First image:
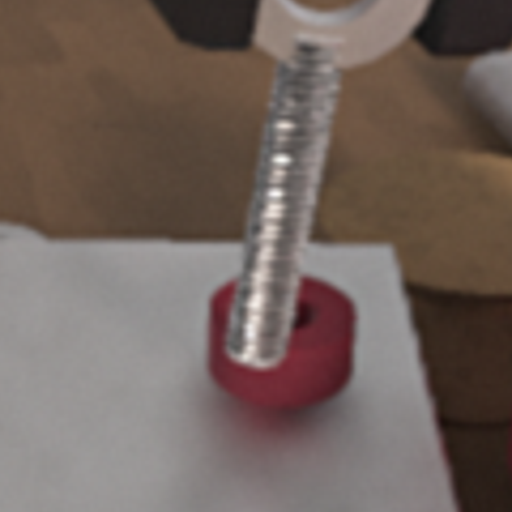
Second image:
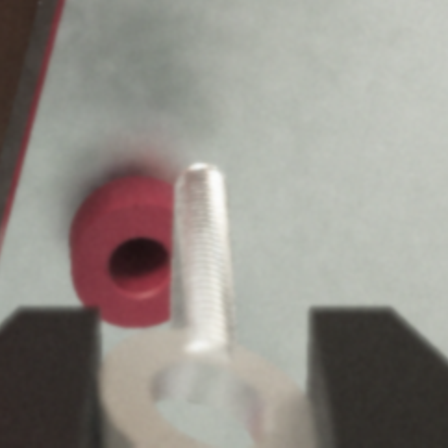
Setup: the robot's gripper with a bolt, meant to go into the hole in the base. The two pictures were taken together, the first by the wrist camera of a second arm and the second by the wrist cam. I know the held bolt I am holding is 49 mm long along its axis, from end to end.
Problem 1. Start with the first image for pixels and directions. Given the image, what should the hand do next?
Tilt the bolt's rear end 7 degrees to the left and 3 degrees toward the viewer, pivoting on its leading end. Shift the bolt 2.6 mm to the right and 12.5 mm away from the viewer. Then push it straight in.
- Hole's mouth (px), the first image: [282, 309]
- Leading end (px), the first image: [254, 351]
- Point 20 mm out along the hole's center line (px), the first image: [292, 139]
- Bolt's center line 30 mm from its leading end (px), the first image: [309, 68]
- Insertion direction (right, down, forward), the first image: [0.01, 0.88, 0.48]
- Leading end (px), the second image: [201, 187]
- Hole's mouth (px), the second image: [139, 267]
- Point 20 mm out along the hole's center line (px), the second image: [157, 373]
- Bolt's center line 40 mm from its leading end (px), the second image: [204, 425]
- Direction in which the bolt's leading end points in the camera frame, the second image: [0.00, -0.24, 0.97]
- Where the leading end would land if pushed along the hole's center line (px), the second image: [198, 175]
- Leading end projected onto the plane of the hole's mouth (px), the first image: [253, 375]

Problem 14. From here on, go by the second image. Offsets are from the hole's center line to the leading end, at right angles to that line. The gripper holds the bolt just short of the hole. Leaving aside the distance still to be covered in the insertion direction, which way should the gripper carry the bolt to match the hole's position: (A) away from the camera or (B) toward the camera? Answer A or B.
A

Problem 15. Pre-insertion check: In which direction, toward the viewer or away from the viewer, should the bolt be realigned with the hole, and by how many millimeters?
Away from the viewer, 9.4 mm

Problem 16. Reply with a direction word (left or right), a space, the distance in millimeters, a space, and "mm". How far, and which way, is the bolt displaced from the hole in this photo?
right 8.7 mm
